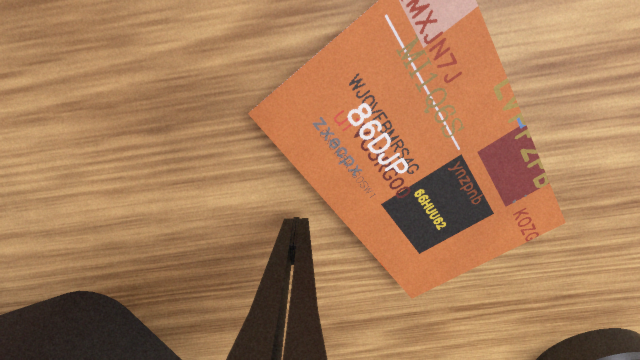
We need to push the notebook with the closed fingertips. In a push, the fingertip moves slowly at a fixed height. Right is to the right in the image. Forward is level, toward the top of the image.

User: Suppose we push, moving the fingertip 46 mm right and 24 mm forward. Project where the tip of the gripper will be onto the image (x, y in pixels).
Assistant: (385, 185)

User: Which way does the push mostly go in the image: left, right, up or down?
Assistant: right

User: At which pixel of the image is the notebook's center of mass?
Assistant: (420, 169)

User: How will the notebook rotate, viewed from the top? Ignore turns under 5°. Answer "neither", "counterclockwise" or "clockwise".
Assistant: neither

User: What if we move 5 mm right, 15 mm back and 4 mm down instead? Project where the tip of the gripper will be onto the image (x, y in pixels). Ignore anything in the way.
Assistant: (306, 243)

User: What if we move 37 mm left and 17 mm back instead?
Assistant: (232, 251)
